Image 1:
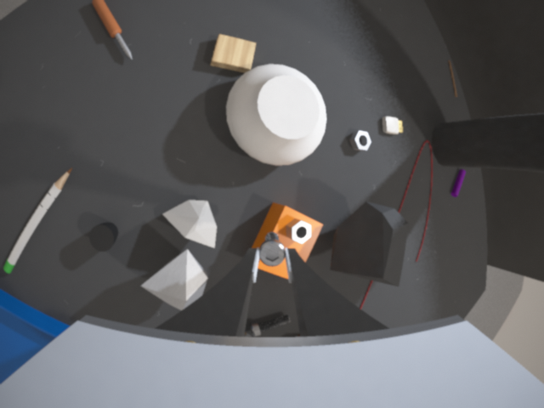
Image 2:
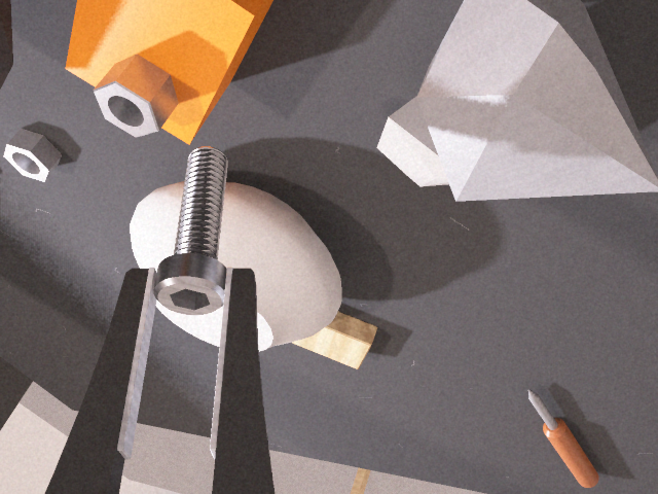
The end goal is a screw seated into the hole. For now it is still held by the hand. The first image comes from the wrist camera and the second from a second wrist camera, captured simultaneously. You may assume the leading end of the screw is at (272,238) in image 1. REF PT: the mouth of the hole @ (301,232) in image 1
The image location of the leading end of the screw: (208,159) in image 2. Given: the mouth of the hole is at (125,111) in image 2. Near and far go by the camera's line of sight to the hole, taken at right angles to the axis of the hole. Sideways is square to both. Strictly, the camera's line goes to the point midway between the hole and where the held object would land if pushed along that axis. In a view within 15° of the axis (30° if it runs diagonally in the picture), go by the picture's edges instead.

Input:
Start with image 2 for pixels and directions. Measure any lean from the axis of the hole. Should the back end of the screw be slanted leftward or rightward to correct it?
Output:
It should be slanted leftward.
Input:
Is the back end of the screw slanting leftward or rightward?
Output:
It slants rightward.
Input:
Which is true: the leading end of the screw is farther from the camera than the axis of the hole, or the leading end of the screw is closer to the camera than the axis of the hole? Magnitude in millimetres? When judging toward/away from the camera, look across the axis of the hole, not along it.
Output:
15.7 mm closer
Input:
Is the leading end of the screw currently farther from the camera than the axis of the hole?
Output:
no
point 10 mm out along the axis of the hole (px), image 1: (307,235)
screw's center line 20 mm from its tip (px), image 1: (272,245)
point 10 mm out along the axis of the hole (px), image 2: (106,136)
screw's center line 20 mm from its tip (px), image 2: (200,223)
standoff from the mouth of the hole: 8.5 mm
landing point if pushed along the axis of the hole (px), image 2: (222,136)
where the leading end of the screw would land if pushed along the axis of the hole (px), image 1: (268,235)
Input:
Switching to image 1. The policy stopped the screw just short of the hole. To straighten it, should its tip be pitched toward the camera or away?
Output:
Its tip should be pitched toward the camera.
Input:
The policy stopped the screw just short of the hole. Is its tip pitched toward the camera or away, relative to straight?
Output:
Its tip is pitched away from the camera.
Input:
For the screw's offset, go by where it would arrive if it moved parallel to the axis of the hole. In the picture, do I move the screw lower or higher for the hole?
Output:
Move it higher in the picture.
